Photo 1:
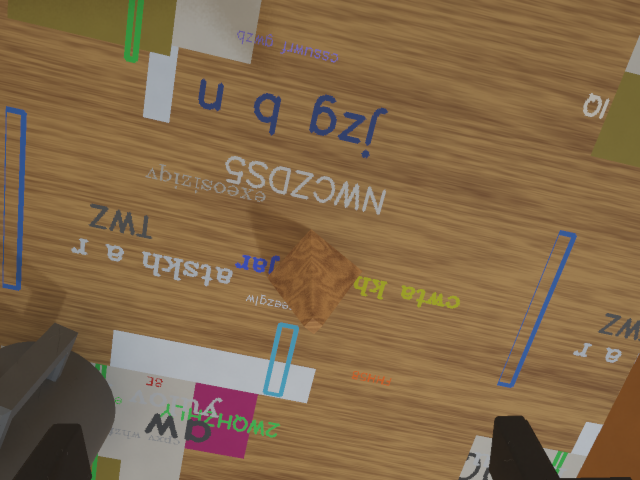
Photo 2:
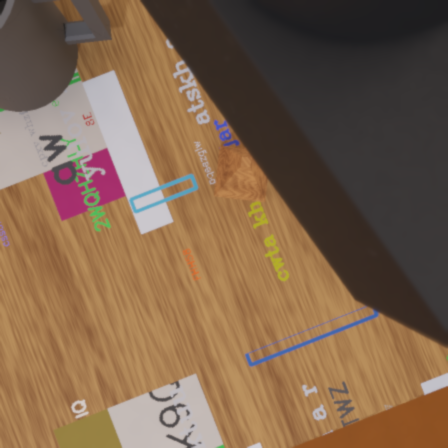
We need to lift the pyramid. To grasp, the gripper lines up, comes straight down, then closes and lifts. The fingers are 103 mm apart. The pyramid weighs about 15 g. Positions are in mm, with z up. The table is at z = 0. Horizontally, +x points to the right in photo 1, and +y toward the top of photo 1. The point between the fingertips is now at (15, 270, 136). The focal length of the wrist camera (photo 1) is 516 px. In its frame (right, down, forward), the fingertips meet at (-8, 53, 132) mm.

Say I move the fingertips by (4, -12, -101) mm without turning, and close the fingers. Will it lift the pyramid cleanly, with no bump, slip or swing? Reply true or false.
true

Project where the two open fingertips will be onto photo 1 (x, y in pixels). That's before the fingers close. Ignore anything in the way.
(195, 308) and (426, 304)

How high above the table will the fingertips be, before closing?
36 mm
